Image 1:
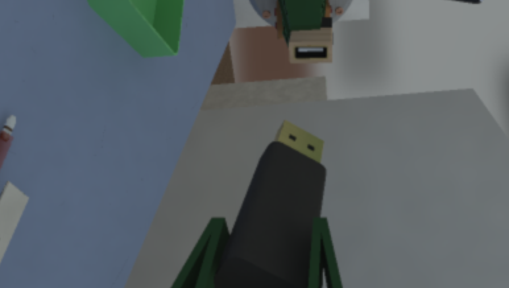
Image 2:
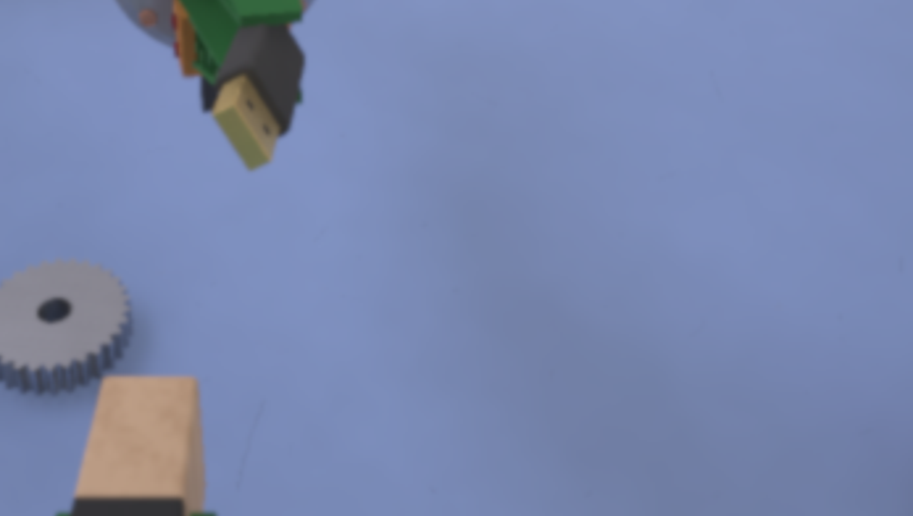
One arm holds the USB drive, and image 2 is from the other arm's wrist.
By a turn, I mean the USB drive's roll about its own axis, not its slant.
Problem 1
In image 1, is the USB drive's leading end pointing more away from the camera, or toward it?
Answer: Away
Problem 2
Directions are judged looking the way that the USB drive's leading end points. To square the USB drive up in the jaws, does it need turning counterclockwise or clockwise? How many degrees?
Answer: Counterclockwise, 30.8°
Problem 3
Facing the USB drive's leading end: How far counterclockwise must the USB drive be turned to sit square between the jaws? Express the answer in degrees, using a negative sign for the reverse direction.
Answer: -30.8
